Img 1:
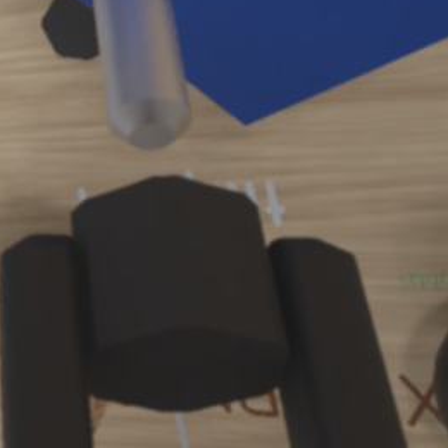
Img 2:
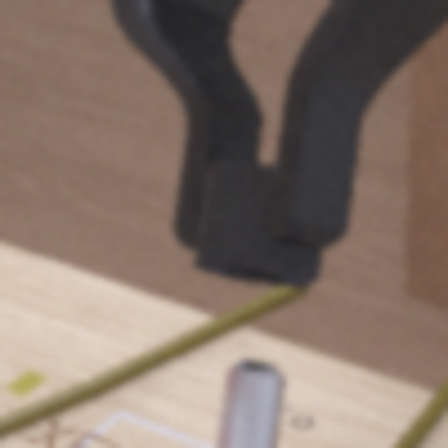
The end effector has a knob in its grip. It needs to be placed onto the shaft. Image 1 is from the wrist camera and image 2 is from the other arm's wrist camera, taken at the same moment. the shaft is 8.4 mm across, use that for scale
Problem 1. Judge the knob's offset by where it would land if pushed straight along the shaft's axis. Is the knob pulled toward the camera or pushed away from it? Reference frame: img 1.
pulled
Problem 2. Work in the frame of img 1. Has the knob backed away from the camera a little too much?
No
